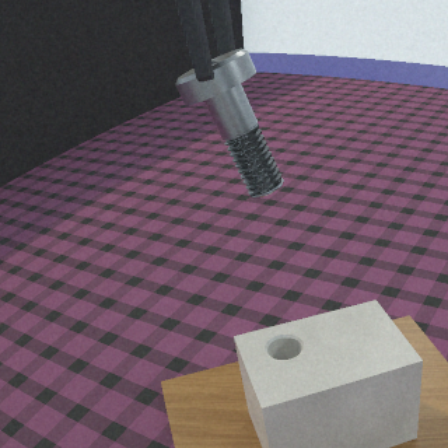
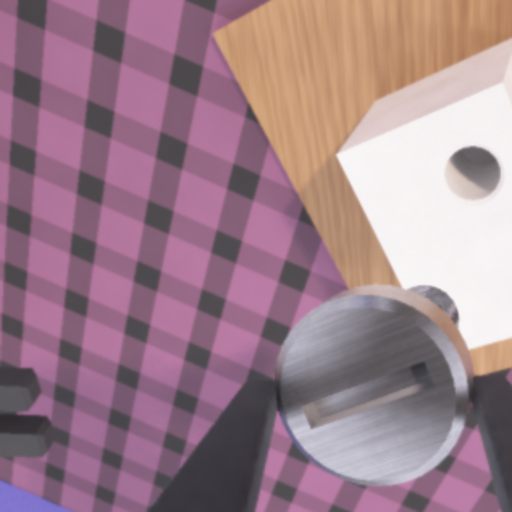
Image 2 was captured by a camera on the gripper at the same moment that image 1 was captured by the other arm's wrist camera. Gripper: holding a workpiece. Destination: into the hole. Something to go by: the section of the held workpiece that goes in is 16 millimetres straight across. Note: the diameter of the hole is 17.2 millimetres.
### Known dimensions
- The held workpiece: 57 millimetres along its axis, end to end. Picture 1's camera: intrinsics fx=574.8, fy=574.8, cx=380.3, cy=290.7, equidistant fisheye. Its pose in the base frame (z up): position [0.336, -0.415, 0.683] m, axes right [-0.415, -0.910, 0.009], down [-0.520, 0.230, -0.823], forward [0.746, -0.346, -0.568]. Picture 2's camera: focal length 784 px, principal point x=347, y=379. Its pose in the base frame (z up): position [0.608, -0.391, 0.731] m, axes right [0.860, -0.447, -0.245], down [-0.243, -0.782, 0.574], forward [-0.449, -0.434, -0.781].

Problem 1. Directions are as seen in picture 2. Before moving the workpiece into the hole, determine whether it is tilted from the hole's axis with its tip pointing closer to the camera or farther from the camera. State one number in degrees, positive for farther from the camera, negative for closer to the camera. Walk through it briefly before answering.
If it were straight, the workpiece would be seen about 33° from end-on
It's seen about 15° from end-on
Its tail end leans 33 - 15 = 18° closer to the camera, so its tip points farther from the camera
Answer: 18
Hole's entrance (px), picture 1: x=284, y=346
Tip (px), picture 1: x=267, y=189
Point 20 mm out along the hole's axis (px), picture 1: x=280, y=314
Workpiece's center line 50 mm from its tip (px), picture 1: x=216, y=79
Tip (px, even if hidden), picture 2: x=424, y=319
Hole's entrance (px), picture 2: x=471, y=175
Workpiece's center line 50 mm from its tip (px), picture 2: x=375, y=383
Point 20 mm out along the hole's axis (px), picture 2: x=463, y=201
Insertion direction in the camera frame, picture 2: [0.25, -0.57, 0.78]
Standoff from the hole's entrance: 84.3 mm
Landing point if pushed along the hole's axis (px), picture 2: x=471, y=175
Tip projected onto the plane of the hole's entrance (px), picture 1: x=284, y=346
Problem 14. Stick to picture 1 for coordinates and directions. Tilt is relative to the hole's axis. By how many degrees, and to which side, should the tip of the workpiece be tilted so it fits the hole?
19° to the left
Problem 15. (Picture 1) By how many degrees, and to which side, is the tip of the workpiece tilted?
19° to the right
